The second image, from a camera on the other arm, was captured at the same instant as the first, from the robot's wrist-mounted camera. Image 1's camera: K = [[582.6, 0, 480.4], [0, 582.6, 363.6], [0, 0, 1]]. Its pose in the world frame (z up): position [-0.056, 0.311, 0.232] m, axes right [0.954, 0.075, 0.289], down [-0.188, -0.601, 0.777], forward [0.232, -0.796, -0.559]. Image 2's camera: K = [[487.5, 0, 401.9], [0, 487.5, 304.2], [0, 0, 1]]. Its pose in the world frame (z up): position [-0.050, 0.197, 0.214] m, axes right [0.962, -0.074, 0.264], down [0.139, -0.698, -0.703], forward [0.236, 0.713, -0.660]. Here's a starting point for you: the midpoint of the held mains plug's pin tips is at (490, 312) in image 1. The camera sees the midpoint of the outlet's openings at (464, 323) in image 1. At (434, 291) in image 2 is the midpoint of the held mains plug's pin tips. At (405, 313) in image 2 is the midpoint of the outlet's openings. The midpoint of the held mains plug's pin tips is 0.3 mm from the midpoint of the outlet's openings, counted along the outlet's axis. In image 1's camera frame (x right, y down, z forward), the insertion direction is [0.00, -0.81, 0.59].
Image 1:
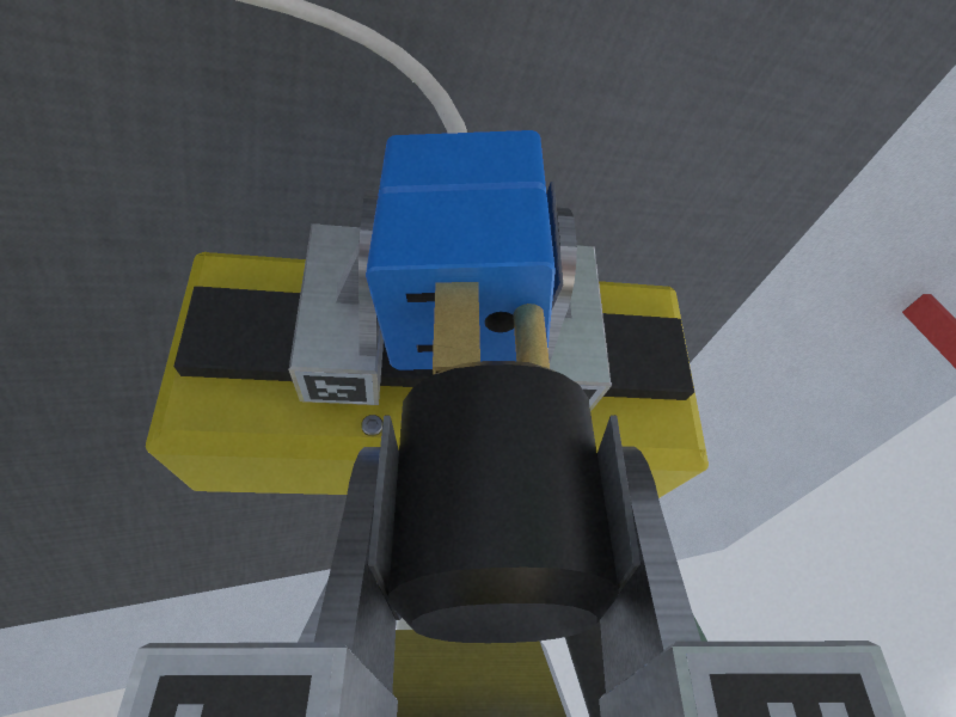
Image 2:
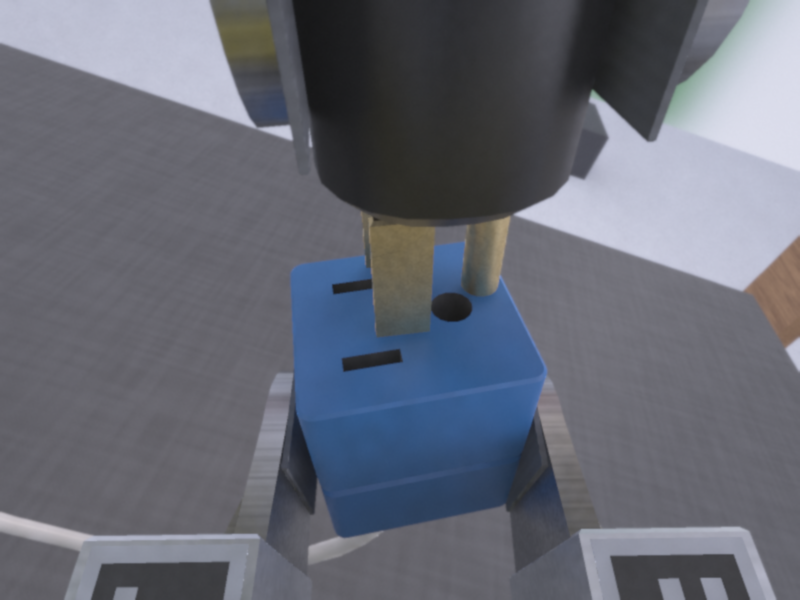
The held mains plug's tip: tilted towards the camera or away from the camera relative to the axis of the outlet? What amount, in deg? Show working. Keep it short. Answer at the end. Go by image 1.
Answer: If it were straight, the held mains plug would be seen about 49° from end-on
It's seen about 48° from end-on
Its rear end leans 49 - 48 = 1° towards the camera, so its tip points away from the camera
Answer: Away, 1 degree

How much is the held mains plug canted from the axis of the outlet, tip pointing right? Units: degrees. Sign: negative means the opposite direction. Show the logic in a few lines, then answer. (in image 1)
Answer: Tip at (490, 312)
30 mm back along its center line: (498, 488)
If it were straight, that would be at (494, 490)
The difference has a component of 4.3 px right
At about 7.89 px/mm, that's 4.3 / 7.89 = 0.5 mm
Its rear end leans asin(0.5 / 30) = 1° that way, so its tip points left
Answer: -1

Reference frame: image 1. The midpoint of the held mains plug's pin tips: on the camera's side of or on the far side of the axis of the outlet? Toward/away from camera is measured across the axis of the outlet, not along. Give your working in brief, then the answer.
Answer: Image 1: tip at (490, 312), outlet at (464, 323)
Image 2: tip at (434, 291), outlet at (405, 313)
Let g be the gap along the axis, d the offset away from image 1's camera, and s the offset to the right in image 1
s ≈ 4.2 mm
In image 1 it looks -1.8 mm out along the axis: 0.76 g + 0.65 d - 0.02 s = -1.8
In image 2 it looks 2.8 mm out along the axis: 0.69 g - 0.72 d + 0.1 s = 2.8
Solving: g = 0.3 mm, d = -3.0 mm
Answer: Camera's side

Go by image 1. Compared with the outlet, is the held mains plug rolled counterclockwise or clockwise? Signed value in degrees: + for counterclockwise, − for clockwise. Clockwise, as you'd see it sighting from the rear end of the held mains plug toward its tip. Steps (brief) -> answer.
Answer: Across its tip, its midline runs from (438, 313) to (542, 311)
Matched to the outlet, that would run from (439, 314) to (543, 310)
So it's rolled about 2° clockwise
Answer: -2
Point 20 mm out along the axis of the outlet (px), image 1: (462, 431)
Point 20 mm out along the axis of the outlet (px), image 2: (402, 168)
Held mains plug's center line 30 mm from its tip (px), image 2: (448, 35)
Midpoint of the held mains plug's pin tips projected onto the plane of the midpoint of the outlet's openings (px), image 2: (434, 293)
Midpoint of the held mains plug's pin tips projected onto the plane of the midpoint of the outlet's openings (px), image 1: (490, 310)
